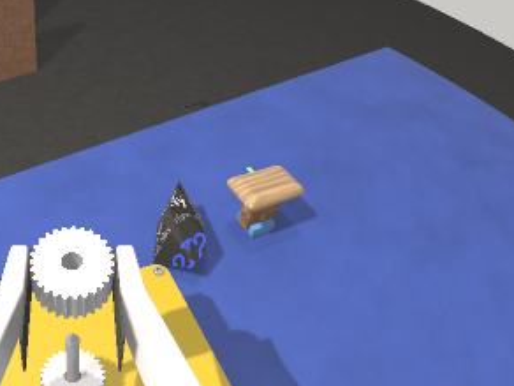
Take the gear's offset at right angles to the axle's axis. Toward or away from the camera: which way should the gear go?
Toward the camera

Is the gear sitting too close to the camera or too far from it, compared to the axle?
Too far

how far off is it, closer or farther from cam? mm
farther, 4.8 mm

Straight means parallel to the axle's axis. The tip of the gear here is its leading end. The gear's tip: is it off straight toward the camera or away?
Away, by 9°.

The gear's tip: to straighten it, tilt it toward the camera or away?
Toward, by 9°.

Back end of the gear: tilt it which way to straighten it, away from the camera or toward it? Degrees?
Away from the camera, 9°
